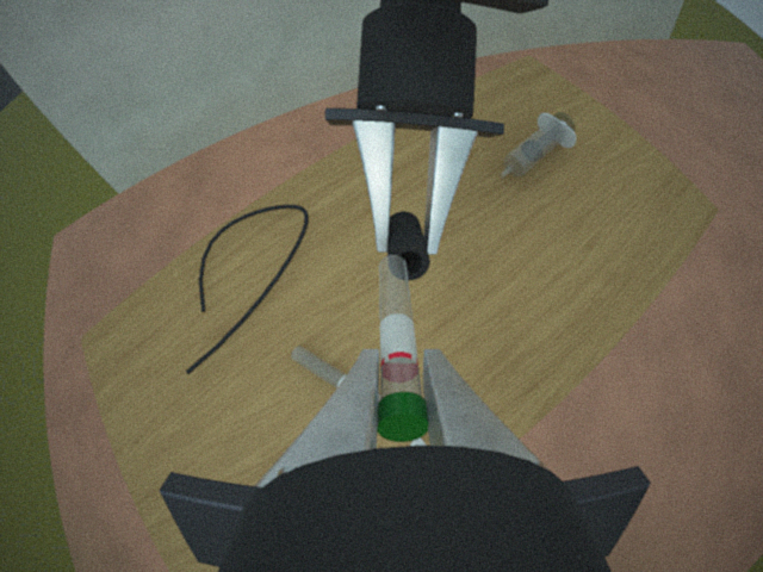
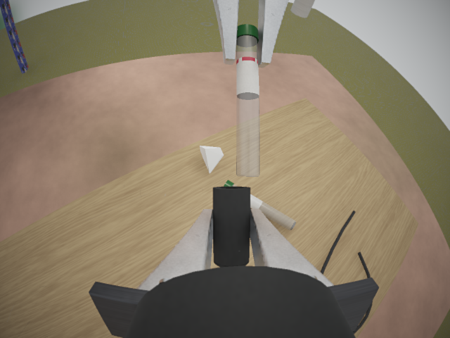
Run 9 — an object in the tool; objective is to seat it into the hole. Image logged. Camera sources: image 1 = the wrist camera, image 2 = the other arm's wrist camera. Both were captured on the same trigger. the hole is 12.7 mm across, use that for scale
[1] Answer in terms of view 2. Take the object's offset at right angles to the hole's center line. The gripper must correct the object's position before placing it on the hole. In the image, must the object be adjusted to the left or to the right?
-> To the left
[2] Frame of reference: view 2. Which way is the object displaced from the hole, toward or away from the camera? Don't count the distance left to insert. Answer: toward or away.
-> toward
